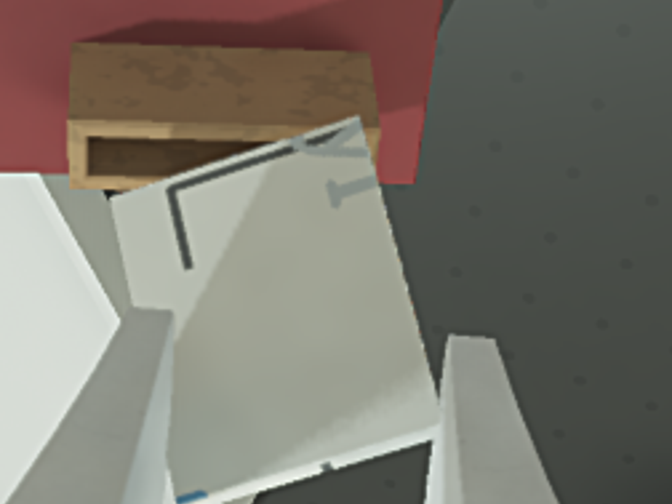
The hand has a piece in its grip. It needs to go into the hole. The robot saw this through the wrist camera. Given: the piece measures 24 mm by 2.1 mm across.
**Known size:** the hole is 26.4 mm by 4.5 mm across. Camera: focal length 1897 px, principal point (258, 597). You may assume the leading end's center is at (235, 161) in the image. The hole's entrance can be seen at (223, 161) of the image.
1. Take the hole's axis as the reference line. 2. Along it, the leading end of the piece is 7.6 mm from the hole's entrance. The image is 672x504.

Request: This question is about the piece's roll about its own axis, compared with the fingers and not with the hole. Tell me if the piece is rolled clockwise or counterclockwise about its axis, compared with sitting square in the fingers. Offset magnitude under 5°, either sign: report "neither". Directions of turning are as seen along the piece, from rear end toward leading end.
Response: counterclockwise
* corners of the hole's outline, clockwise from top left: (86, 137), (361, 145), (357, 184), (86, 177)
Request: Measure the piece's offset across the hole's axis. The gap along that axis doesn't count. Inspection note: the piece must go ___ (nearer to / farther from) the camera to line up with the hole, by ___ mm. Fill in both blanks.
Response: Farther from, 5 mm
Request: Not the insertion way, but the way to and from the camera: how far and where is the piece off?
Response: 5 mm too close to the camera
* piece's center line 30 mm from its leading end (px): (306, 450)
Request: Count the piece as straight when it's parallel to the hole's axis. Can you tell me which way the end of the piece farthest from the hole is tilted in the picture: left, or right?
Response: Right
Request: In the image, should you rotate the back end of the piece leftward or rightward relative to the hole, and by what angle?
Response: Leftward, 9°
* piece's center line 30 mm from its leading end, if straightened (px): (248, 378)
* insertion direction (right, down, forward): [-0.05, -0.74, 0.67]
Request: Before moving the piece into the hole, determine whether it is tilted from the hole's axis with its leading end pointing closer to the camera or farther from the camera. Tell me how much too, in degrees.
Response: closer, 21°
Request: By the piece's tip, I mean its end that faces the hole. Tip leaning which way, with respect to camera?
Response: Toward the camera.
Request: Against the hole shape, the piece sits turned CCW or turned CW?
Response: CCW
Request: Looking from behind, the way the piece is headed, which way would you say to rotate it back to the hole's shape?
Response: Clockwise.
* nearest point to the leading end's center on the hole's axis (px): (226, 208)
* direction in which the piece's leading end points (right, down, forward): [-0.21, -0.91, 0.36]
